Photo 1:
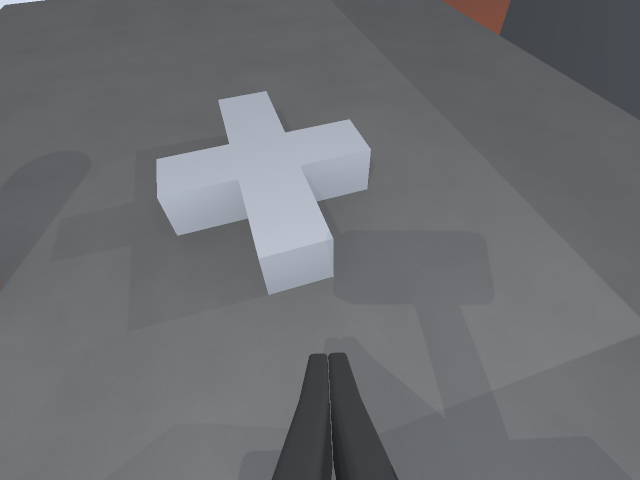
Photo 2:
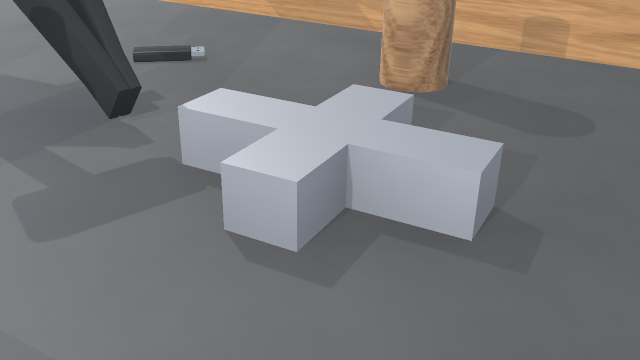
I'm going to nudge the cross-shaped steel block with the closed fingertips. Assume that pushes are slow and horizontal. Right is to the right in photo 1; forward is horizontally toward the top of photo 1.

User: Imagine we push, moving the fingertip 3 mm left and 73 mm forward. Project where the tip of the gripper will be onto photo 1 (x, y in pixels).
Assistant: [320, 220]

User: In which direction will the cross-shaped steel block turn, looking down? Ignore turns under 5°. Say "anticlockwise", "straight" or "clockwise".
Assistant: anticlockwise

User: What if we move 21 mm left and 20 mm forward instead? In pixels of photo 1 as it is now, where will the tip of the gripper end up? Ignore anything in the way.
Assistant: [268, 328]

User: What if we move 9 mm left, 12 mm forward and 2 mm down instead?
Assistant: [303, 353]
